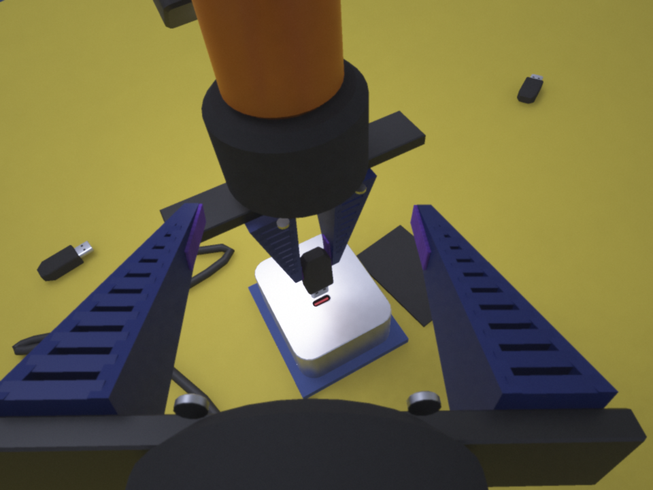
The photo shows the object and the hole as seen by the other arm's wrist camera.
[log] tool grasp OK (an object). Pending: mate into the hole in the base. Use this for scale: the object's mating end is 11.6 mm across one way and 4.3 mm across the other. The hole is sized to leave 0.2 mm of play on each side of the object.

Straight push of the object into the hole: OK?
Yes. It's lined up and straight, so push it straight in.
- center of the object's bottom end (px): [319, 292]
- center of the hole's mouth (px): [321, 300]
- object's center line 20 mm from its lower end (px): [316, 275]
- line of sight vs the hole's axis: 29 degrees
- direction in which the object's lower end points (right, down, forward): [0.07, 0.59, 0.81]
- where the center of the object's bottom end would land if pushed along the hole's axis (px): [321, 300]
